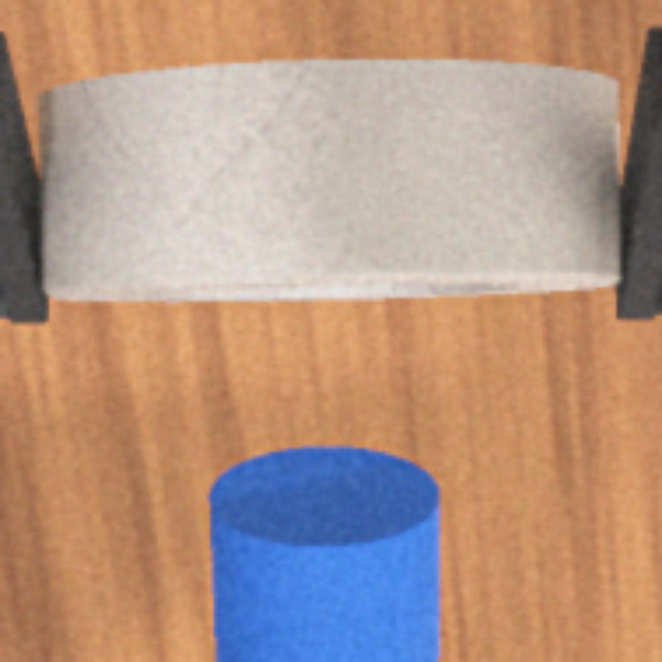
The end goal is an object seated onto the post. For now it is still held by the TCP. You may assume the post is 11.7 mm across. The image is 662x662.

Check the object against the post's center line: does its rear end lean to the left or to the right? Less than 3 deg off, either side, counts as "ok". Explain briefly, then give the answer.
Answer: Leading end at (332, 291)
10 mm back along its center line: (327, 76)
If it were straight, that would be at (330, 84)
The difference has a component of 2.3 px to the left
At about 21.68 px/mm, that's 2.3 / 21.68 = 0.1 mm
Its rear end leans asin(0.1 / 10) = 1° that way, so its leading end points to the right
Final answer: ok
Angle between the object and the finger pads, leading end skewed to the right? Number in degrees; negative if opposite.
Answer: 1
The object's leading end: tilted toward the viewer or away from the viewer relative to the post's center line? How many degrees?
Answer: 23 deg toward
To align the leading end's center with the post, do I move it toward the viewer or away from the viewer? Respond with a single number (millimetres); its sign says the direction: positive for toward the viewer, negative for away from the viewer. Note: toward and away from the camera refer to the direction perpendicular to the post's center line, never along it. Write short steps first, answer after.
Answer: Leading end at (332, 291), post at (324, 494)
Gap along the axis ≈ 12.2 mm
Pushed straight on, it lands at (335, 522)
Its miss has a component of 28.1 px toward the viewer
Scale that way ≈ 8.8 px/mm
Offset = 28.1 / 8.8 = 3.2 mm
Final answer: -3.2
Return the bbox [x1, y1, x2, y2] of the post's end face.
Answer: [210, 446, 440, 547]
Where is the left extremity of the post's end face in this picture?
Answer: (209, 496)
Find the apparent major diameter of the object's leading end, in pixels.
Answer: 575
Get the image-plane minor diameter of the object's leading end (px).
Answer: 19
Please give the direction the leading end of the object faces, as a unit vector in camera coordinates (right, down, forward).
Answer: [0.02, 0.99, 0.11]
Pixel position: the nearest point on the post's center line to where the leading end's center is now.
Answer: (321, 267)
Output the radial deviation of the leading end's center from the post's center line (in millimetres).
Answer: 3.2
